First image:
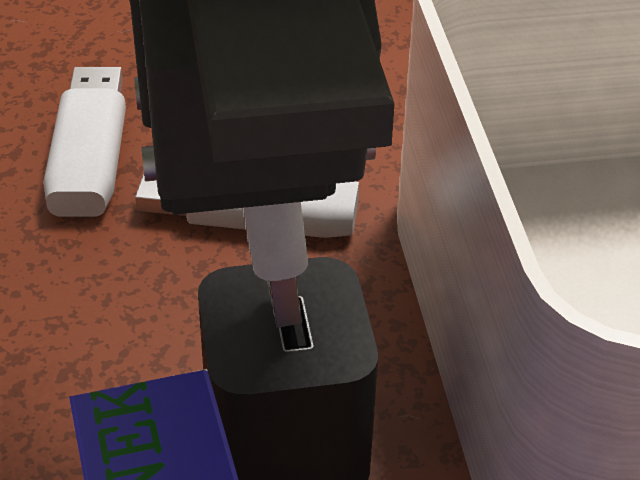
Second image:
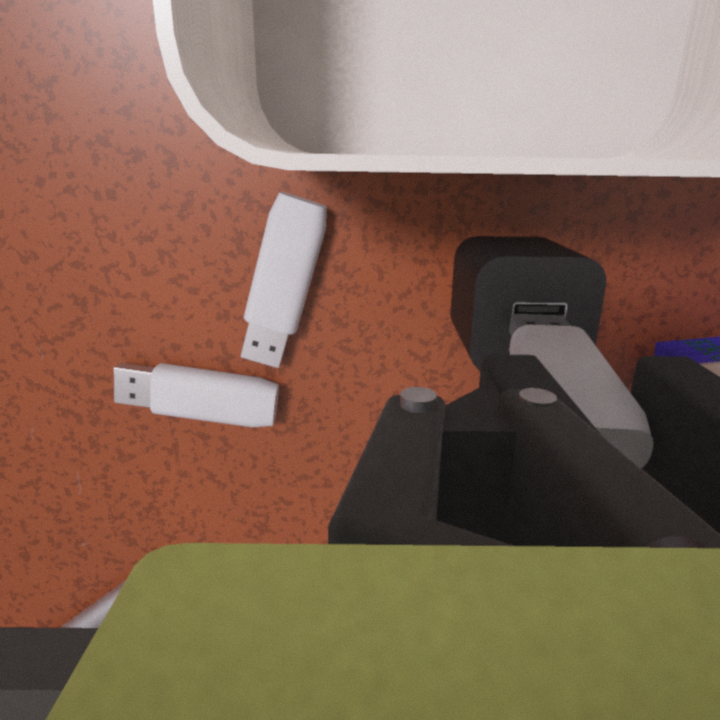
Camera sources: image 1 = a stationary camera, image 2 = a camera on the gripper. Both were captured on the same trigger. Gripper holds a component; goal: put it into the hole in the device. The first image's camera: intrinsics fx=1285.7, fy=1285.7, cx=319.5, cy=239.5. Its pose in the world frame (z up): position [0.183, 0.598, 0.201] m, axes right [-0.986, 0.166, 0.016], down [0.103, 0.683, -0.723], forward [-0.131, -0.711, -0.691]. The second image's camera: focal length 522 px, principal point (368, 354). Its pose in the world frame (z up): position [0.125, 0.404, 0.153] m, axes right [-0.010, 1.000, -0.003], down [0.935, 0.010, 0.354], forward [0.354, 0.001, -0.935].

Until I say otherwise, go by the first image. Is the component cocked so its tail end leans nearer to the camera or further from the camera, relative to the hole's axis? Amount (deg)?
further, 4°

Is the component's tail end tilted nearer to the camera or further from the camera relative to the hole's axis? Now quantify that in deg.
further, 4°

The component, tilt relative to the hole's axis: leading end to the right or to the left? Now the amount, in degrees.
right, 6°

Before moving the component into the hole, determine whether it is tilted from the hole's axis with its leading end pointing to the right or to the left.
right

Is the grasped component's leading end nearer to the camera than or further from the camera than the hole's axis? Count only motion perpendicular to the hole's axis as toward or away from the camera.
further

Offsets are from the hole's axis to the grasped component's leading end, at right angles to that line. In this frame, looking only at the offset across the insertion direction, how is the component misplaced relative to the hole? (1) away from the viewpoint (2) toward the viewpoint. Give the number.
1

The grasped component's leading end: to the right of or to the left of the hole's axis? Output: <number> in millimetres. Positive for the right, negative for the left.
-2

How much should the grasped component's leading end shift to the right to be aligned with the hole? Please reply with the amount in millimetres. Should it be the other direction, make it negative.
2
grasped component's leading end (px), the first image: (284, 303)
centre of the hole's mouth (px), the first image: (293, 323)
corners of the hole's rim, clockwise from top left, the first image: (275, 300), (300, 297), (311, 347), (284, 350)
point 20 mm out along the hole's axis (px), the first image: (293, 241)
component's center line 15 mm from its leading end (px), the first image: (275, 238)
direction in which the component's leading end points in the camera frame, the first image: [0.08, 0.76, 0.64]
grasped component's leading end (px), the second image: (536, 323)
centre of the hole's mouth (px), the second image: (539, 313)
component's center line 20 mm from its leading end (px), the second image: (556, 361)
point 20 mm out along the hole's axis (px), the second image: (568, 341)
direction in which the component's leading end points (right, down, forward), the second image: [0.08, -0.43, 0.90]
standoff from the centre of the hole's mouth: 4 mm
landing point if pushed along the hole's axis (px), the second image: (531, 318)
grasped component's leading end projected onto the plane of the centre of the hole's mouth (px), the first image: (284, 317)

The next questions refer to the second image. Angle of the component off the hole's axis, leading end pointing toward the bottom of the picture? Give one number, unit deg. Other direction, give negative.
-5

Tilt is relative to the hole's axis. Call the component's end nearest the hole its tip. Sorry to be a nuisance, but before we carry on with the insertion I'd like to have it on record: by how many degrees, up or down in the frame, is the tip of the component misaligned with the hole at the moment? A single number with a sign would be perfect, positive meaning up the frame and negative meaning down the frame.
+5°

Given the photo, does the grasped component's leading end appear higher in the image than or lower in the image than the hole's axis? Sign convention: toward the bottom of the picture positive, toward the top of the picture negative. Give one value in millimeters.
1

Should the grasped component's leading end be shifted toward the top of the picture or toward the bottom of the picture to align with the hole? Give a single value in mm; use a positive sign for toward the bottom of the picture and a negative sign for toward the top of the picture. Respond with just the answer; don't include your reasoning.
-1
